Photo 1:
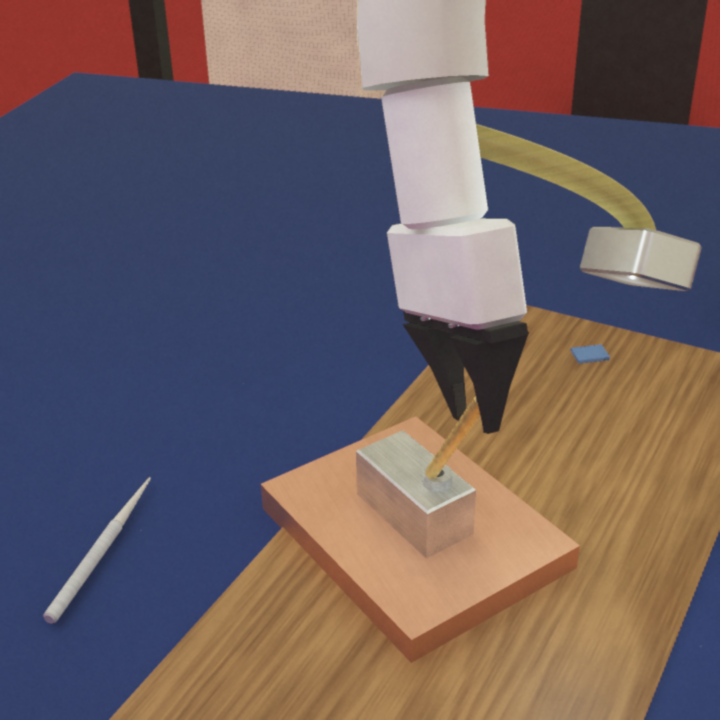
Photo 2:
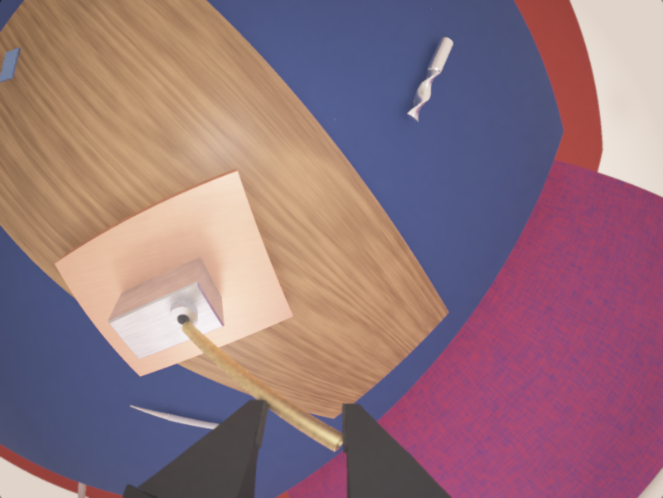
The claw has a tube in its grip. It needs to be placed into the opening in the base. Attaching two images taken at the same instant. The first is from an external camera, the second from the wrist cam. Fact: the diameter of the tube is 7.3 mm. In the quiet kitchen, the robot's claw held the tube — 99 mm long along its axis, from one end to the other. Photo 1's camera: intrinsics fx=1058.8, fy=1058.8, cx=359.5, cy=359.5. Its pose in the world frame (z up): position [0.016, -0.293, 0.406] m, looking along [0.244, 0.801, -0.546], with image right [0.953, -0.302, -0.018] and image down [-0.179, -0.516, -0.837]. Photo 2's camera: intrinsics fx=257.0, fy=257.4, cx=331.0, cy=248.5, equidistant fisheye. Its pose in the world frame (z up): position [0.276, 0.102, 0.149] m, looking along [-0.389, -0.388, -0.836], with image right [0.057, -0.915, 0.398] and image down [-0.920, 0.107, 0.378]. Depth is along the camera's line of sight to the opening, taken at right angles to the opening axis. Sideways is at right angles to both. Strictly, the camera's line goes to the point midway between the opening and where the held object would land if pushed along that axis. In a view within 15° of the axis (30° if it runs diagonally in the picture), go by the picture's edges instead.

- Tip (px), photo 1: (431, 472)
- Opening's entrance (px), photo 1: (437, 472)
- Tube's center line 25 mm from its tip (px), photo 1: (442, 456)
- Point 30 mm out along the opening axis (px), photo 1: (438, 429)
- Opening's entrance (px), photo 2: (183, 319)
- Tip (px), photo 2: (187, 327)
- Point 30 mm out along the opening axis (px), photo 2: (180, 358)
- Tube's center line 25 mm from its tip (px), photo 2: (210, 349)
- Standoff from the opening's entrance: 2.1 mm
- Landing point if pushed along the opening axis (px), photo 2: (187, 325)
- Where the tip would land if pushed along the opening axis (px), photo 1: (431, 475)

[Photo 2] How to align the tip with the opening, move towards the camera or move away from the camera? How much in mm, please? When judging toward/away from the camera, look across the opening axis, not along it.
Towards, 3.4 mm

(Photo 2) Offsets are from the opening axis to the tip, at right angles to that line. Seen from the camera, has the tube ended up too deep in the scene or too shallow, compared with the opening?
Too deep

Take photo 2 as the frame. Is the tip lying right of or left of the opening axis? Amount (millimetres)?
Right, 2.7 mm

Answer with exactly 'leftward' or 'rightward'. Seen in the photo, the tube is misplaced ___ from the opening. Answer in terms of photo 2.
rightward

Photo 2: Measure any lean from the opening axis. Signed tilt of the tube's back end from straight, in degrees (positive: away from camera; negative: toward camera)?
-14°

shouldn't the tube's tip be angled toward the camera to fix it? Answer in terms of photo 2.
yes

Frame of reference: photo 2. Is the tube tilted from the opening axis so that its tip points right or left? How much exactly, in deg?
Left, 29°

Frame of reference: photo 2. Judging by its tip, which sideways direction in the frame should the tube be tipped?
Right
